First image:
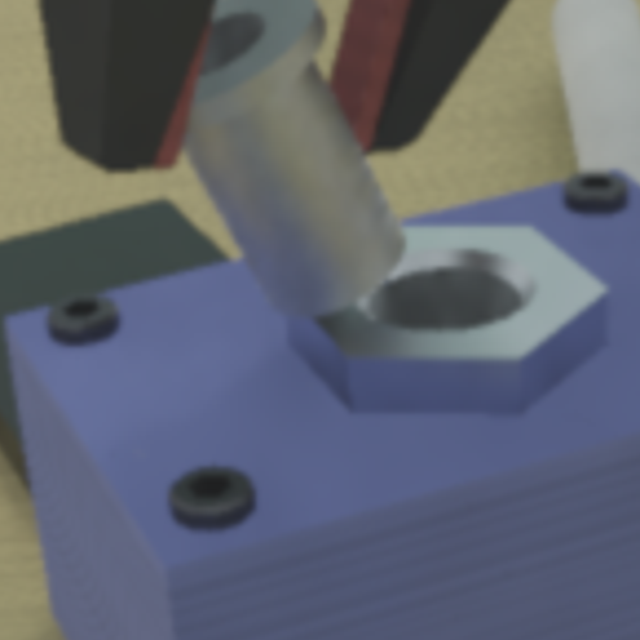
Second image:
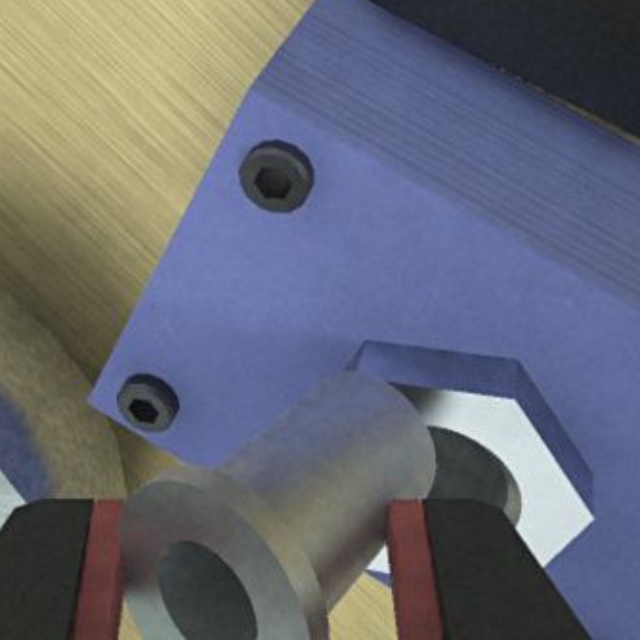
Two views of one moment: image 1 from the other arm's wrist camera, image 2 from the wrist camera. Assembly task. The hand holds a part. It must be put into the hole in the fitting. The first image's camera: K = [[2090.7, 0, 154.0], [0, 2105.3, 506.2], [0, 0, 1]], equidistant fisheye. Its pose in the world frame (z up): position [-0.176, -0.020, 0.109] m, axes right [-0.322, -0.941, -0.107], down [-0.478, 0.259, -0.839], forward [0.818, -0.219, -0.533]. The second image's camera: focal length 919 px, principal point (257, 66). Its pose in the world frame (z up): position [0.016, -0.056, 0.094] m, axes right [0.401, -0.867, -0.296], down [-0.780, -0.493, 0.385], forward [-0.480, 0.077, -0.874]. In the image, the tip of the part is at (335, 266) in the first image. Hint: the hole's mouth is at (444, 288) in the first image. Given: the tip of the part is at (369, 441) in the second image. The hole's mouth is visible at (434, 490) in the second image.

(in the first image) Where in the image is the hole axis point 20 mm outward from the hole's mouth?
(431, 46)
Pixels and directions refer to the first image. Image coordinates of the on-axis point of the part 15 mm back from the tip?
(252, 113)
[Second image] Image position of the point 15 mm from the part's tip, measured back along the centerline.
(263, 545)
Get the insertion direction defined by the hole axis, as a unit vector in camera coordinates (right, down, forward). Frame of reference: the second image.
[0.30, -0.38, 0.87]
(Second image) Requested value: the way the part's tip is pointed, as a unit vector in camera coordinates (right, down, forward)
[0.59, -0.16, 0.80]
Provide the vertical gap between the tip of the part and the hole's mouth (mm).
2.3
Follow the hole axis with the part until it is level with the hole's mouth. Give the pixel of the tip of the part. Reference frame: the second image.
(374, 420)
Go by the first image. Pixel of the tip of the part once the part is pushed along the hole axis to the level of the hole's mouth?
(337, 293)
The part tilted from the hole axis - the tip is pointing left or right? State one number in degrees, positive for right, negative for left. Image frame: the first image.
20
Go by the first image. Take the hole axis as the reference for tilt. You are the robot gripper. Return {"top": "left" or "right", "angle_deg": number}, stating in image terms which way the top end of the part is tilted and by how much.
{"top": "left", "angle_deg": 20}
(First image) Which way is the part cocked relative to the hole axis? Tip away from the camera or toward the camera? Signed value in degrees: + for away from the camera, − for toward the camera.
8
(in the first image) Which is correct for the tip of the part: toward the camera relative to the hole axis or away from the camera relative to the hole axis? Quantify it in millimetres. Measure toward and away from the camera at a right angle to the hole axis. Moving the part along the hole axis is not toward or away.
0.1 mm away
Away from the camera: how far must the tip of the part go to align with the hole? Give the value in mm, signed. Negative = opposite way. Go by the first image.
-0.1
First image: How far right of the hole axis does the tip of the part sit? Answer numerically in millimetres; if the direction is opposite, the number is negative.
-8.3
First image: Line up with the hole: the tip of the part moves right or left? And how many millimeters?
8.3 mm right
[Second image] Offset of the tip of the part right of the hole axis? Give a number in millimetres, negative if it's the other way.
-6.0
